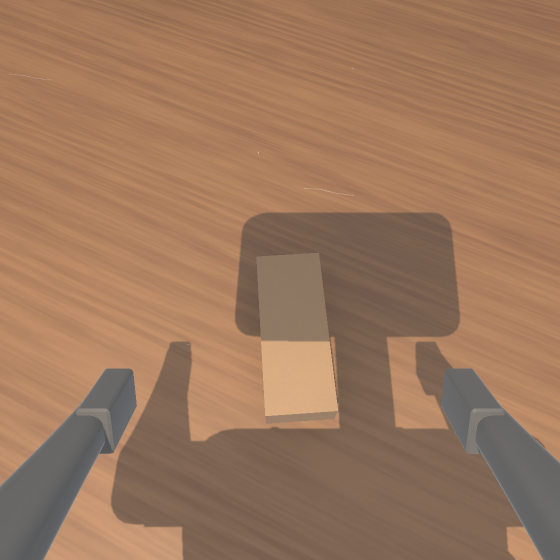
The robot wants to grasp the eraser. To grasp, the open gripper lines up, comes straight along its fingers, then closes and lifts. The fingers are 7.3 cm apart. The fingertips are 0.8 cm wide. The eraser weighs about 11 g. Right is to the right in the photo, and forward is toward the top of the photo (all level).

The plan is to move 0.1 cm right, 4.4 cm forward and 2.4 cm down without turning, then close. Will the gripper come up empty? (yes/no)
yes

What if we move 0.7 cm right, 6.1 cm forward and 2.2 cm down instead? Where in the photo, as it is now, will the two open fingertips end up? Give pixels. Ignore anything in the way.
[197, 221] and [416, 221]

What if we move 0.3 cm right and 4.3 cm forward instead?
[166, 233] and [429, 233]

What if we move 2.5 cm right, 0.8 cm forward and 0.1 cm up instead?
[239, 353] and [540, 353]

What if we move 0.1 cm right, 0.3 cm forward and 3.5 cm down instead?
[170, 406] and [410, 406]

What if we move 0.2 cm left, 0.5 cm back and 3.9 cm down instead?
[160, 438] and [400, 438]

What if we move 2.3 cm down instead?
[157, 408] and [418, 408]
